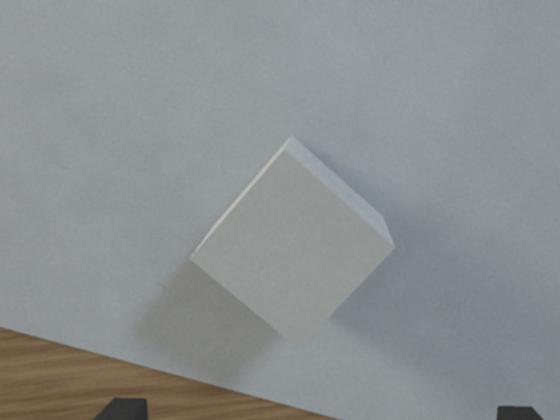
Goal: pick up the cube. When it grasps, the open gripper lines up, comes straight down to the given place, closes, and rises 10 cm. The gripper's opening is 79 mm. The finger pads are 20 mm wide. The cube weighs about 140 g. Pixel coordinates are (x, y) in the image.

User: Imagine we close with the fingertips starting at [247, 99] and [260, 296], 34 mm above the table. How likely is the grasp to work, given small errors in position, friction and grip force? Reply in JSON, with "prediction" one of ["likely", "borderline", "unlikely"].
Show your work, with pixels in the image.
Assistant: Way in: a finger hits the cube at [279, 332].
Answer: {"prediction": "unlikely"}
